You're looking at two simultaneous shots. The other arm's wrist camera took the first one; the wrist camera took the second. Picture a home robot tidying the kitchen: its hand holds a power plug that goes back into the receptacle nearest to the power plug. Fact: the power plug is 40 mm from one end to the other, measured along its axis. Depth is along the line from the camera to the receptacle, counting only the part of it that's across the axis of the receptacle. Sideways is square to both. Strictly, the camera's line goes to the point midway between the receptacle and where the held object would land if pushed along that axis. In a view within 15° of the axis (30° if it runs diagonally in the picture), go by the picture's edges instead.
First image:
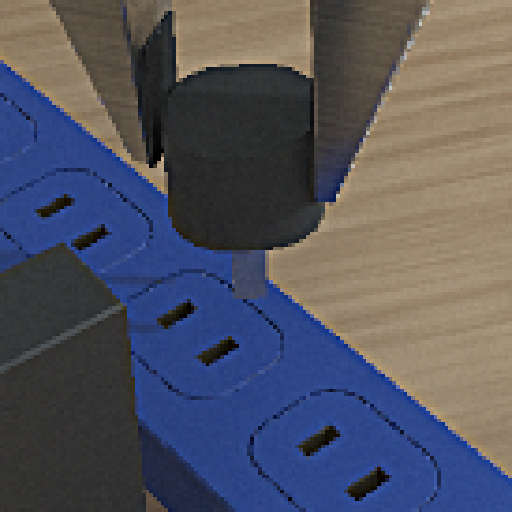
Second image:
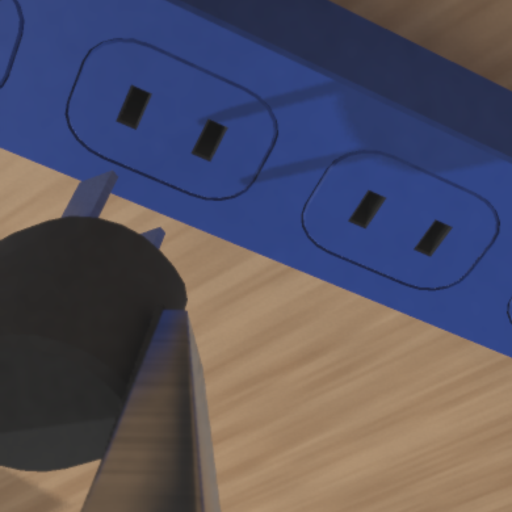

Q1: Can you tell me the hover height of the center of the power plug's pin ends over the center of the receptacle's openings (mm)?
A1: 9 mm
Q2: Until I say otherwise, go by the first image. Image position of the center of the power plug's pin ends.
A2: (248, 273)
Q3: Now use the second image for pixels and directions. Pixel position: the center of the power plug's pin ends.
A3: (124, 206)
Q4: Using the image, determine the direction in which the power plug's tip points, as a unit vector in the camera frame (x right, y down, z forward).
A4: [0.03, -0.61, 0.79]
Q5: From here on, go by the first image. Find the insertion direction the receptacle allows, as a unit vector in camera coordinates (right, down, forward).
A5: [0.06, 0.68, 0.73]
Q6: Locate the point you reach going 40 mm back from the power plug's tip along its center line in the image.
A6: (243, 105)
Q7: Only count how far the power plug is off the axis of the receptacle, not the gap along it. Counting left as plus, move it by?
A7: 10 mm
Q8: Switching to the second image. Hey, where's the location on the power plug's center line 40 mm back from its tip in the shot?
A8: (27, 413)
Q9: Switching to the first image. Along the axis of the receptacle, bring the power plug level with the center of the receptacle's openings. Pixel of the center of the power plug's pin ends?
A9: (248, 307)
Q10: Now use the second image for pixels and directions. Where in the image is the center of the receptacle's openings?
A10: (171, 124)
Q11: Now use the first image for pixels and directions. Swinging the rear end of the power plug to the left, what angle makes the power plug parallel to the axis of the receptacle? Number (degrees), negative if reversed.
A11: -1
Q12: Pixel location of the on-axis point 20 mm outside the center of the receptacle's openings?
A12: (193, 257)
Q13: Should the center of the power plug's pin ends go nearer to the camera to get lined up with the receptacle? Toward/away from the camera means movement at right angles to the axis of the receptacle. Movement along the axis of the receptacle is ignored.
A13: Yes
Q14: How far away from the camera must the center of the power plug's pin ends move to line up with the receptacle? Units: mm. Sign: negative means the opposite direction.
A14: -6
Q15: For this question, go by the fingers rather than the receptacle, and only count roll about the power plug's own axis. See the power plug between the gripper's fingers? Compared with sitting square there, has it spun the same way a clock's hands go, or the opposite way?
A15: It has spun the opposite way to a clock's hands, by 24°.
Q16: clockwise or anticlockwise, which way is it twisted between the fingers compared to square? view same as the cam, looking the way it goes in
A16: anticlockwise
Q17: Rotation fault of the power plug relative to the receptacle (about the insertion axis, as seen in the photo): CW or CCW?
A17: CW
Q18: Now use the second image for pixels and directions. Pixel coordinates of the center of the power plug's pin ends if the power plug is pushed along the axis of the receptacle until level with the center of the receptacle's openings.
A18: (142, 170)
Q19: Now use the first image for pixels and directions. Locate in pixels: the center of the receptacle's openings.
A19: (197, 332)
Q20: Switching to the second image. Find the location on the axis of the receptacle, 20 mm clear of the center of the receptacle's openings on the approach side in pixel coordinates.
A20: (132, 205)
